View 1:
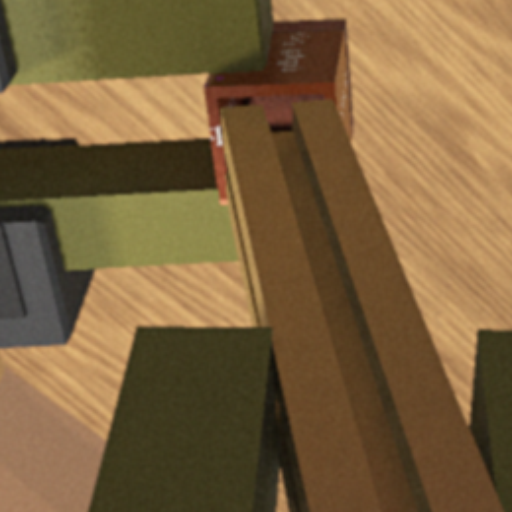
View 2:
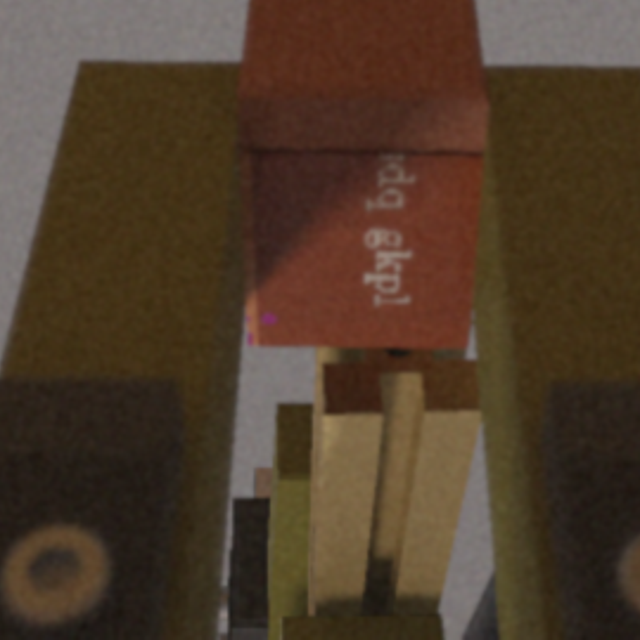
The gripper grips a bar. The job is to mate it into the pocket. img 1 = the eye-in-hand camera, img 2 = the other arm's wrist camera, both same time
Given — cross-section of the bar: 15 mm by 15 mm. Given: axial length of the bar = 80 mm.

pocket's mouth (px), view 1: [275, 145]
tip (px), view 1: [279, 154]
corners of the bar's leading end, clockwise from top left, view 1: [220, 107], [333, 99], [334, 198], [227, 208]
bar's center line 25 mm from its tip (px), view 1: [307, 248]
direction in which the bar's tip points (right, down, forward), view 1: [-0.19, -0.57, 0.80]
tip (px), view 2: [398, 343]
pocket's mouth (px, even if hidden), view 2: [358, 271]
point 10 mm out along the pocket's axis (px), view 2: [357, 348]
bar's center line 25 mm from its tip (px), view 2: [384, 459]
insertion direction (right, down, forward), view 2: [0.01, -0.82, -0.57]
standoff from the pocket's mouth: 11.5 mm
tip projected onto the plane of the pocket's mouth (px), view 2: [401, 255]
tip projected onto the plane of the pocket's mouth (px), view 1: [287, 119]
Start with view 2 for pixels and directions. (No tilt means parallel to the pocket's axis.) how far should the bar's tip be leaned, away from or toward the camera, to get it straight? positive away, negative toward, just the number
+13.5°
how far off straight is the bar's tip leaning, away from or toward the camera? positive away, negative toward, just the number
-13.5°
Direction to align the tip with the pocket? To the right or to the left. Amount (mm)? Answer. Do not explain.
3.9 mm left
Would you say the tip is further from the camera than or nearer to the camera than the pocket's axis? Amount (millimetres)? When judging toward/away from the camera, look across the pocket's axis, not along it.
2.3 mm further
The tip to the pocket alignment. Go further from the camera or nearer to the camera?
nearer
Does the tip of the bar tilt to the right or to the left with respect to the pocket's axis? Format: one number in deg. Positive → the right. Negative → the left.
2.0
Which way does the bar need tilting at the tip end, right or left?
Left
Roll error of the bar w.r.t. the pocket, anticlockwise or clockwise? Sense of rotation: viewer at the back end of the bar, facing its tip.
clockwise
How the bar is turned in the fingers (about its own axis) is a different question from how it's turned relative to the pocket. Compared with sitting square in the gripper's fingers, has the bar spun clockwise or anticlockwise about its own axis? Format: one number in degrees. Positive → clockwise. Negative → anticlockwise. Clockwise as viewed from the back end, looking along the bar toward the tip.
-0.3
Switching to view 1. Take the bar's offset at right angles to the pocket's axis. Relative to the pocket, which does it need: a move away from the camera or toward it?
away
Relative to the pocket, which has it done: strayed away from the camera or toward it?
toward
